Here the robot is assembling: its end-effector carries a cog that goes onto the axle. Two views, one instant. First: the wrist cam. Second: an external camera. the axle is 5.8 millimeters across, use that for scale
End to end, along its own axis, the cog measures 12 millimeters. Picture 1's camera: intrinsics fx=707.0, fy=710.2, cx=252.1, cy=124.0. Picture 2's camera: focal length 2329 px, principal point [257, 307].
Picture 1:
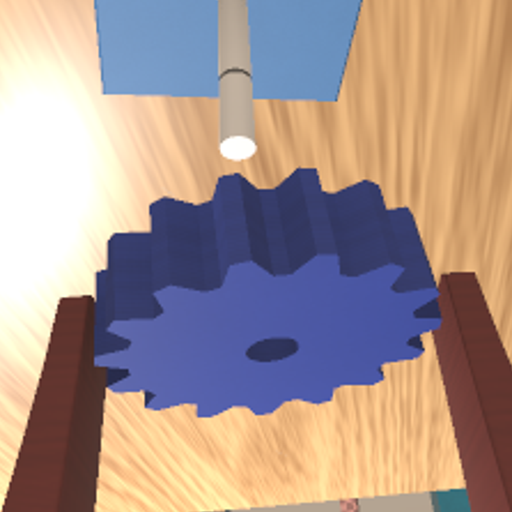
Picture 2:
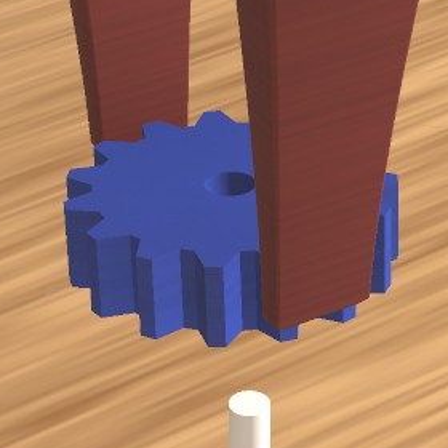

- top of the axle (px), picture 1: [237, 148]
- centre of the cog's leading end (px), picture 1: [260, 269]
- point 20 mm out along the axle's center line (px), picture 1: [241, 255]
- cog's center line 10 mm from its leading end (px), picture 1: [270, 337]
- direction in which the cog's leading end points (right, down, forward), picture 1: [-0.13, -0.74, 0.66]
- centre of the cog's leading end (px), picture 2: [233, 260]
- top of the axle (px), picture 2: [249, 403]
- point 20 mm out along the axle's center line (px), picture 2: [250, 286]
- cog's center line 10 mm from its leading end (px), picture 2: [230, 194]
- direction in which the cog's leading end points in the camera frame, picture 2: [0.03, 0.86, 0.51]
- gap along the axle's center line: 23.1 mm
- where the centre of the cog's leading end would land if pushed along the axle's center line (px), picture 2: [233, 396]
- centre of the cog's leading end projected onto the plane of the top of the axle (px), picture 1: [252, 142]

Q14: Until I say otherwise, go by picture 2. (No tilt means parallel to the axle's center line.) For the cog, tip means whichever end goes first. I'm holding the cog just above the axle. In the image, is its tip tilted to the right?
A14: Yes

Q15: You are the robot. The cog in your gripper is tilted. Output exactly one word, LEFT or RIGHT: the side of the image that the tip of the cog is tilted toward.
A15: RIGHT

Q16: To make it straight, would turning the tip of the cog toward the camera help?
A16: No

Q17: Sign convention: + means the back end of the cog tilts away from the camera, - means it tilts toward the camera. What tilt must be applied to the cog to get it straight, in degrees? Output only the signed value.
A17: -5

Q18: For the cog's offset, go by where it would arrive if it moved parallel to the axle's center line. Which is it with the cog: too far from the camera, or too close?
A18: Too far from the camera, 1.5 mm.

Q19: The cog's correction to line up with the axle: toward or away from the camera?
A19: Toward

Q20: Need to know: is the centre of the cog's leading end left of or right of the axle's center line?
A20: left

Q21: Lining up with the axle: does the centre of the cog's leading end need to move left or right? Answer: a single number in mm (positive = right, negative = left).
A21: +2.3
